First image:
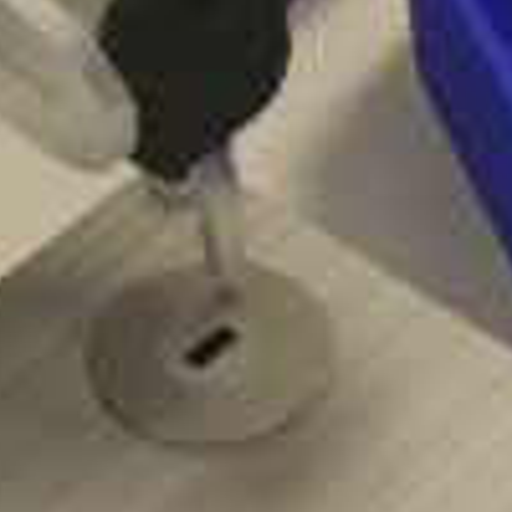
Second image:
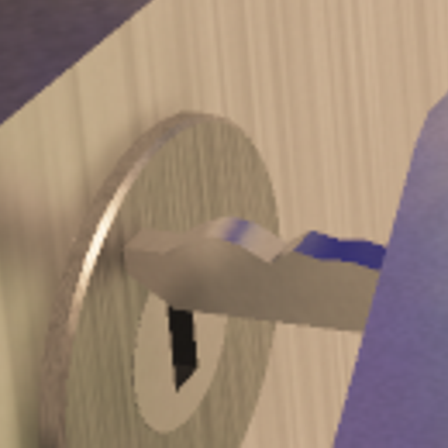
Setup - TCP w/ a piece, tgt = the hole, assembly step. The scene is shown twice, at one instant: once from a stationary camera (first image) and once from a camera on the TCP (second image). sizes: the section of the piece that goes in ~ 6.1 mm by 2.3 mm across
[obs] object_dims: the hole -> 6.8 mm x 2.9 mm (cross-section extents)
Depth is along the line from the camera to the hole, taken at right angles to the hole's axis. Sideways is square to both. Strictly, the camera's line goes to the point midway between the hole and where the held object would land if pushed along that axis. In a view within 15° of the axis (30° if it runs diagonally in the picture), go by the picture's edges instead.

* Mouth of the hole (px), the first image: (211, 347)
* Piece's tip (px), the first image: (235, 282)
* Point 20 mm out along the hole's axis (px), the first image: (182, 220)
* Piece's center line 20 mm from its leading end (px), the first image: (213, 145)
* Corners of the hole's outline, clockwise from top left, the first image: (181, 358), (223, 324), (241, 336), (200, 370)
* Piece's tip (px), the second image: (135, 251)
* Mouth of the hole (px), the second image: (181, 334)
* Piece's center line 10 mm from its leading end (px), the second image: (273, 267)
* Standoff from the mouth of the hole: 0 mm
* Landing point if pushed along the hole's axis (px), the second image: (131, 250)
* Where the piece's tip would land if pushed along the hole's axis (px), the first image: (236, 284)

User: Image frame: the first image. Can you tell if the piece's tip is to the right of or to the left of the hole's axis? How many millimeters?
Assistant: 4 mm right

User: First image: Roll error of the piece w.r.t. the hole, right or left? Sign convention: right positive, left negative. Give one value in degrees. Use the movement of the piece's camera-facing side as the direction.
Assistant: 2

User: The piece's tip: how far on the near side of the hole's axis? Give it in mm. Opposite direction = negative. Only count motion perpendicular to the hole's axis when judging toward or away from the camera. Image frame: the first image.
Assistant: -9

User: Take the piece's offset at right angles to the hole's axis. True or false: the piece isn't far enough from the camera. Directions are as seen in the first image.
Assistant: False

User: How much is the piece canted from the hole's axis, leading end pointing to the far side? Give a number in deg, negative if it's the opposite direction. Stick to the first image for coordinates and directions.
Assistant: -4

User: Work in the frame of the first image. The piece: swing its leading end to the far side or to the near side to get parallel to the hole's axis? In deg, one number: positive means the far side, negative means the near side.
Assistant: 4

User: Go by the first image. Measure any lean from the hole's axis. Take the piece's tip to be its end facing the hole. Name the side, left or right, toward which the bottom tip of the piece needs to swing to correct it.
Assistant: right
